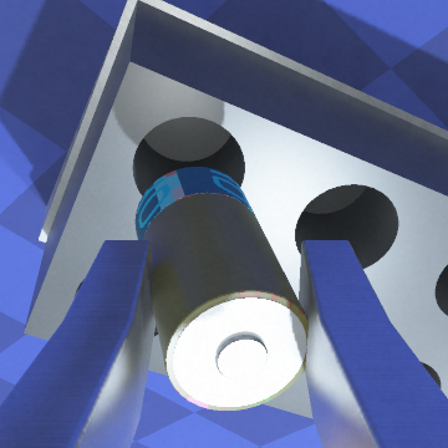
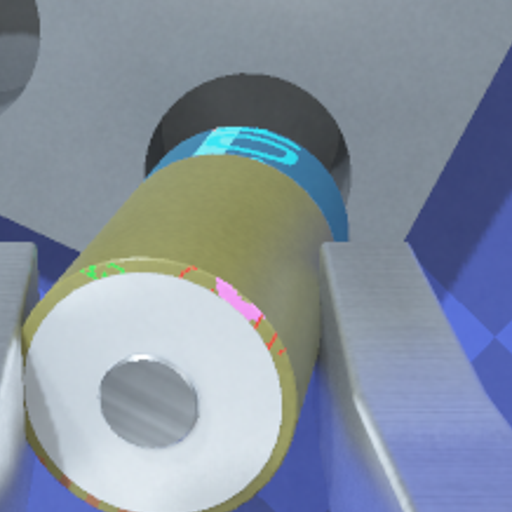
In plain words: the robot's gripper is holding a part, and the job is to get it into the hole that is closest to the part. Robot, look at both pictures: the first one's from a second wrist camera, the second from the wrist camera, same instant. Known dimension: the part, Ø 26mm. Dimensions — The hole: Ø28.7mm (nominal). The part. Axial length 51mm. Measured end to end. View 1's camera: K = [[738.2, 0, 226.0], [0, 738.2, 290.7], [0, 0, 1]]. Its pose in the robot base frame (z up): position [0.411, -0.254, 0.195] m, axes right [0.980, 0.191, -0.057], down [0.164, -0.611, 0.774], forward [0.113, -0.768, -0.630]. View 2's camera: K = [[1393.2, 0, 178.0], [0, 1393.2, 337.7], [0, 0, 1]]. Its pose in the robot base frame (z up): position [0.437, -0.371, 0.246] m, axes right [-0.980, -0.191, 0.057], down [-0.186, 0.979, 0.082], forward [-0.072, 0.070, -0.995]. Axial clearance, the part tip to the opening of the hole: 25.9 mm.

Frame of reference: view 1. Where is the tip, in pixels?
[192, 219]
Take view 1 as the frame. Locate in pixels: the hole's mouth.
[189, 169]
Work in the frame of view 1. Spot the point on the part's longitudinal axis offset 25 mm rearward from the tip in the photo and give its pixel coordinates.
[213, 277]
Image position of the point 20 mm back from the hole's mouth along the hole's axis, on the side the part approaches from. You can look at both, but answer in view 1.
[191, 209]
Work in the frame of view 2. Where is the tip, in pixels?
[241, 231]
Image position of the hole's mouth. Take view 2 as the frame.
[247, 177]
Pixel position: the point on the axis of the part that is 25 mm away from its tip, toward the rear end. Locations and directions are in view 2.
[203, 301]
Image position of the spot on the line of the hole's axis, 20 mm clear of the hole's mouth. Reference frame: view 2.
[244, 213]
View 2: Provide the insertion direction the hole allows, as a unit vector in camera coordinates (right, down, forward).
[0.06, -0.33, 0.94]
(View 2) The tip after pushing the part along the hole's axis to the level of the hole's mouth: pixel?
[245, 182]
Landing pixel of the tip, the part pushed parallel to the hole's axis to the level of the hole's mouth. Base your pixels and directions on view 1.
[189, 167]
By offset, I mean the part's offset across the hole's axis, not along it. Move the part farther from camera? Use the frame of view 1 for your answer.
Yes
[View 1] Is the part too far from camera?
No
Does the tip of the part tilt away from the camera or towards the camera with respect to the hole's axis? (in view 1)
away
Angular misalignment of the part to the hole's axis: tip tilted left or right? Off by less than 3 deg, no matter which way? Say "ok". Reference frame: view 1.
left
